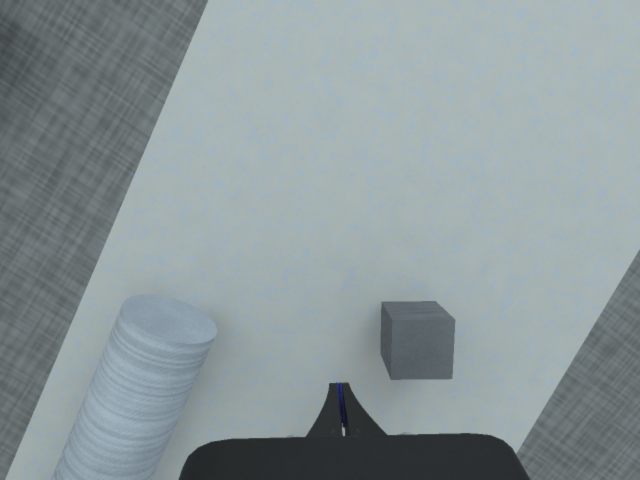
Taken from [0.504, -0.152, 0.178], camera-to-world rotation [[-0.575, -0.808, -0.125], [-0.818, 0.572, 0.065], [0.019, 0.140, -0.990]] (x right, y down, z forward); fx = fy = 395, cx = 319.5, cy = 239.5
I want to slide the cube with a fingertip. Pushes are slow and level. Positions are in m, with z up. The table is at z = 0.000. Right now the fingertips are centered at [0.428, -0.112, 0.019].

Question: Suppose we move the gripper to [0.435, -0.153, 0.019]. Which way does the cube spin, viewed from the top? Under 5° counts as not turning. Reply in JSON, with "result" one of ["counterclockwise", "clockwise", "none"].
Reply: {"result": "clockwise"}

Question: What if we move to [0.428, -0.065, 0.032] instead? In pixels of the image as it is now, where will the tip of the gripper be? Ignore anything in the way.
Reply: [245, 466]
